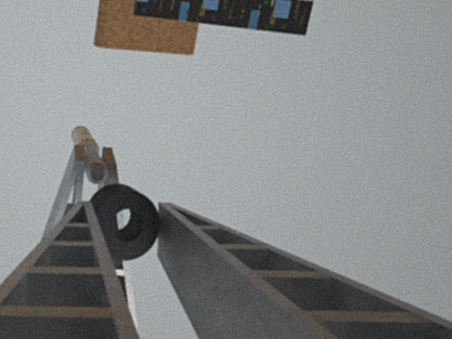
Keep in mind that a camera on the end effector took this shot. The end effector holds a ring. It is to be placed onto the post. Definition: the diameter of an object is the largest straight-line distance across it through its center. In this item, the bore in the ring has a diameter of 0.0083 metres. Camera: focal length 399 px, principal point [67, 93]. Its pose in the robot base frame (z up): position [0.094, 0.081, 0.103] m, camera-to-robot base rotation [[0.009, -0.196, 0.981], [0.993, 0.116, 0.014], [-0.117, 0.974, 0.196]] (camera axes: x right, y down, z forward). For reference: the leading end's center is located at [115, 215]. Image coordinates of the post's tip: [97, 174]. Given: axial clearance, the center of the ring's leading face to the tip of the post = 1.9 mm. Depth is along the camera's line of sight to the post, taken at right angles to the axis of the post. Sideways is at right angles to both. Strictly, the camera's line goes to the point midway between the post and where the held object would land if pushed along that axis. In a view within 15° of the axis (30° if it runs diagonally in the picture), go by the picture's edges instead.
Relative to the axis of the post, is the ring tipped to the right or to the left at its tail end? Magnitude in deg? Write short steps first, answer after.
Leading end at [115, 215]
10 mm back along its center line: [127, 225]
If it were straight, that would be at [121, 227]
The difference has a component of 6.6 px to the right
At about 3.9 px/mm, that's 6.6 / 3.9 = 1.7 mm
Its tail end leans asin(1.7 / 10) = 10° that way, so its leading end points to the left
=> 10° right

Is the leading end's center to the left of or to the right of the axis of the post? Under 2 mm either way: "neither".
neither

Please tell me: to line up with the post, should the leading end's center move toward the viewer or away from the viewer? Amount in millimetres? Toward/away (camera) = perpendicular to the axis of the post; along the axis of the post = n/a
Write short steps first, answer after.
Leading end at [115, 215], post at [97, 174]
Gap along the axis ≈ 1.9 mm
Pushed straight on, it lands at [114, 213]
Its miss has a component of 42.8 px away from the viewer
Scale that way ≈ 3.49 px/mm
Offset = 42.8 / 3.49 = 12.3 mm
=> 12.3 mm toward

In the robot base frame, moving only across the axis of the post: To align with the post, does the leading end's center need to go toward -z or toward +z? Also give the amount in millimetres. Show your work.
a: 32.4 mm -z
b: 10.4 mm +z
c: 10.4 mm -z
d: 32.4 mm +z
Move to the right ≈ -0.2 mm, along [0.10, 0.87, -0.49]
Move away from the viewer ≈ -12.3 mm, along [-0.17, 0.50, 0.85]
z: -0.2 × -0.49 + -12.3 × 0.85 = -10.4 mm
=> c

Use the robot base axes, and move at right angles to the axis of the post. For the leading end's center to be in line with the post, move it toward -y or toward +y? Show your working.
Move to the right ≈ -0.2 mm, along [0.10, 0.87, -0.49]
Move away from the viewer ≈ -12.3 mm, along [-0.17, 0.50, 0.85]
y: -0.2 × 0.87 + -12.3 × 0.5 = -6.3 mm
=> -y

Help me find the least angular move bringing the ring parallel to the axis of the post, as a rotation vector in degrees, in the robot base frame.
[-2, 3, 9]

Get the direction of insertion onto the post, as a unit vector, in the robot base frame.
[0.98, 0.00, 0.19]

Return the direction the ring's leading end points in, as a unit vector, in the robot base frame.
[0.96, -0.17, 0.24]

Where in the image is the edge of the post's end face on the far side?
[100, 180]

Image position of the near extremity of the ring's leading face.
[103, 186]

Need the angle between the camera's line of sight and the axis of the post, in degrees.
13

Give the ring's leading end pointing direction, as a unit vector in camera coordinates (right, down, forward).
[-0.19, 0.02, 0.98]
